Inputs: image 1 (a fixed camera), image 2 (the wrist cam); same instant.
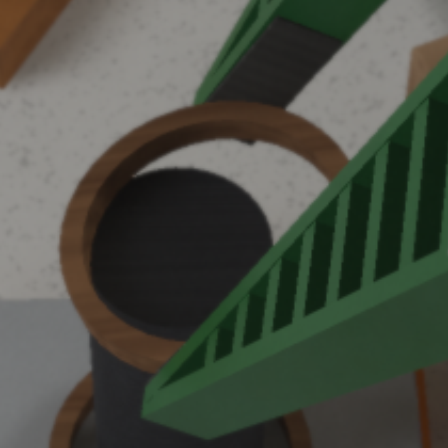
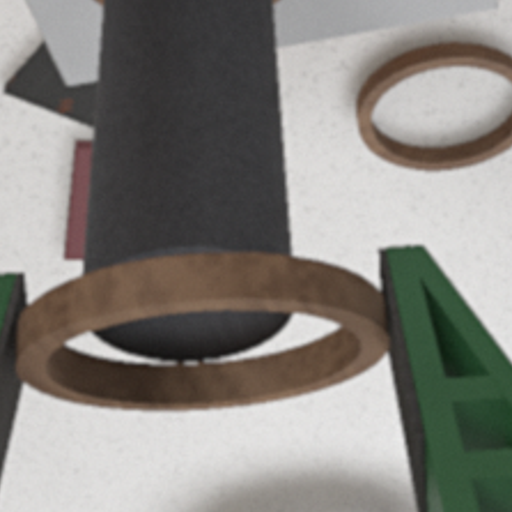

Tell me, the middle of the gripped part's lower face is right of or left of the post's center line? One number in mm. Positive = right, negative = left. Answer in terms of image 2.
1.6

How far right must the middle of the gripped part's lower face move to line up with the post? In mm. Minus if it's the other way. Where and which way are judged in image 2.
-1.6

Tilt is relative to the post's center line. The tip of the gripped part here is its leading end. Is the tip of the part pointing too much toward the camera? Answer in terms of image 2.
Yes

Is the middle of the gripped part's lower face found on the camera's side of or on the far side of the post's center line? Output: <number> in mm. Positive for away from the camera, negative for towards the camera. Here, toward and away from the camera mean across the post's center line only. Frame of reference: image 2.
-5.4

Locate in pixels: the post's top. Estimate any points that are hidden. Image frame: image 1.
(178, 245)

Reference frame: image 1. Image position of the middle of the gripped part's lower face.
(217, 246)

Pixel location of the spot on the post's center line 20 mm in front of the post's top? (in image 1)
(177, 157)

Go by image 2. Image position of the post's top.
(188, 307)

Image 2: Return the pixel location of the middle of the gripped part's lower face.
(203, 317)

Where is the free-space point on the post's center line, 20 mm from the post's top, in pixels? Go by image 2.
(188, 502)

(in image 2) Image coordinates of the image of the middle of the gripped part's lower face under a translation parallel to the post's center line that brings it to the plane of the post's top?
(202, 281)

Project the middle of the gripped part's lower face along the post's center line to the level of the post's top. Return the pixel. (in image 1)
(216, 263)

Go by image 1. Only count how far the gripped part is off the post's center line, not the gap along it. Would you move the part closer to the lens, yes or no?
No

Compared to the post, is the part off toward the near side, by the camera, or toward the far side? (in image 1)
Toward the near side, 2.7 mm.
